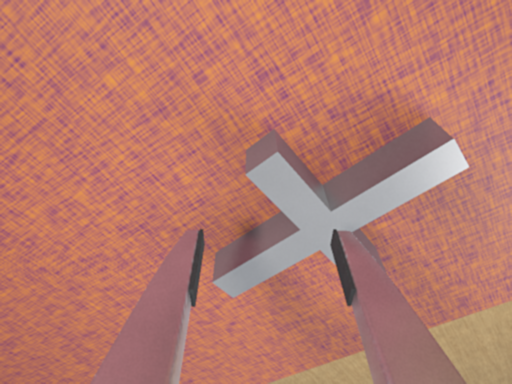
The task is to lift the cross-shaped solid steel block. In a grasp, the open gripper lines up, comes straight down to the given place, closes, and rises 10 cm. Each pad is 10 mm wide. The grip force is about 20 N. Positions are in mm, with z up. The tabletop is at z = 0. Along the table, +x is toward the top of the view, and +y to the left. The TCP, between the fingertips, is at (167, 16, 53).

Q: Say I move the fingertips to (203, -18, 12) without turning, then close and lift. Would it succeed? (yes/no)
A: no

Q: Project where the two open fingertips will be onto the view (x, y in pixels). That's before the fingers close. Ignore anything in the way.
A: (272, 130) and (389, 132)

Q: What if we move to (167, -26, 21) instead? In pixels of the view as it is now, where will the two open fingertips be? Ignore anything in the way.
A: (285, 197) and (394, 197)

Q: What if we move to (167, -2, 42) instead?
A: (240, 221) and (361, 222)

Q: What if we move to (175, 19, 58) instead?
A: (193, 232) and (327, 232)

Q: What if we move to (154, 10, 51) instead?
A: (218, 253) and (338, 253)
